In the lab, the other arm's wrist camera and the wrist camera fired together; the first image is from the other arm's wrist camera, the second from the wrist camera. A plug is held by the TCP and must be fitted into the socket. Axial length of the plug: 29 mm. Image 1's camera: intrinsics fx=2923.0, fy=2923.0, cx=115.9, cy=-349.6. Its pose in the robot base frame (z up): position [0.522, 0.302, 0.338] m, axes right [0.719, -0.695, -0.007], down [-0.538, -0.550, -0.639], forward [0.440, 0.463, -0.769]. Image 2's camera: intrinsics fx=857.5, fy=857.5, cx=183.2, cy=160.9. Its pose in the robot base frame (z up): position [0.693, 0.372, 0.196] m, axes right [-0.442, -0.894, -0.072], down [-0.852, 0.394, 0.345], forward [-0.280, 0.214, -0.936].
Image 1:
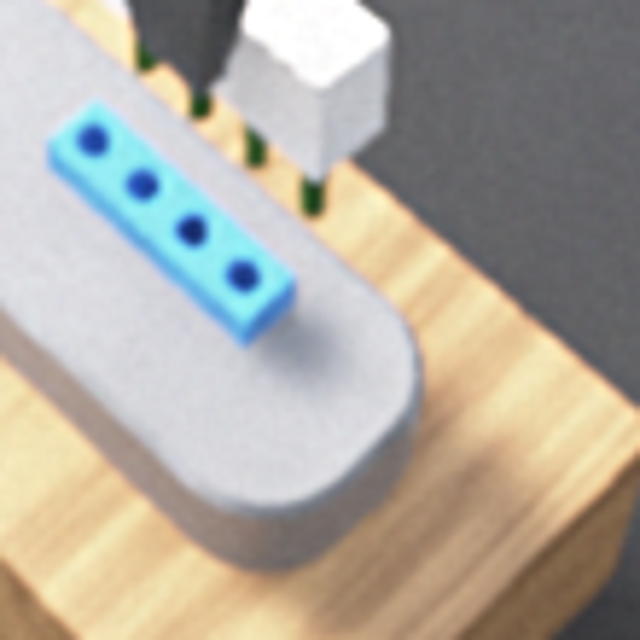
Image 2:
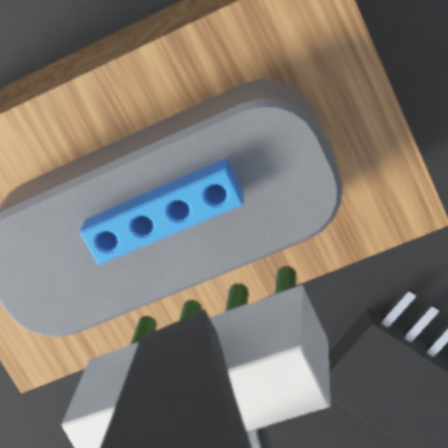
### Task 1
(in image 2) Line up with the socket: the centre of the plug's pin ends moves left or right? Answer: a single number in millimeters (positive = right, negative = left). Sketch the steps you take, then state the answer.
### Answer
Leading end at [215, 300], socket at [160, 218]
Gap along the axis ≈ 34.7 mm
Pushed straight in, it lands at [222, 211]
Its miss has a component of 59.7 px right
Scale that way ≈ 5.14 px/mm
Offset = 59.7 / 5.14 = 11.6 mm
So: -11.6
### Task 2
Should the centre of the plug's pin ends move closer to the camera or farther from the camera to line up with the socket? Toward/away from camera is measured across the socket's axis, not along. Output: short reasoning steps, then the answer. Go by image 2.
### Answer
Image 2: leading end at [215, 300], socket at [160, 218]
Image 1: leading end at [228, 133], socket at [169, 207]
Let g be the gap along the axis, d the offset away from image 2's camera, and s the offset to the right in image 2
s ≈ 11.6 mm
In image 2 it looks 10.3 mm out along the axis: 0.42 g + 0.91 d - 0.08 s = 10.3
In image 1 it looks 7.4 mm out along the axis: 0.48 g - 0.17 d - 0.86 s = 7.4
Solving: g = 34.9 mm, d = -3.8 mm
So: Farther
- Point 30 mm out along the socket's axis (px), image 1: [171, 66]
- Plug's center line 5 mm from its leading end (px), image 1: [228, 105]
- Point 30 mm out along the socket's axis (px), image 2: [142, 293]
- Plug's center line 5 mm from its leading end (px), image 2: [212, 316]
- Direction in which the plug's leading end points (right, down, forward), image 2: [0.13, -0.34, 0.93]
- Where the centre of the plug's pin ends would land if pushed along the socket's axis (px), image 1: [221, 294]
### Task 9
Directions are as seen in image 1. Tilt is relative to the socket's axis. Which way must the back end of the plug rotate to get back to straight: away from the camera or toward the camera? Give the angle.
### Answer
Toward the camera, 3°
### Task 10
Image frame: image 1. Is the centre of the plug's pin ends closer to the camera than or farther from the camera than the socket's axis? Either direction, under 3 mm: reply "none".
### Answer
Closer
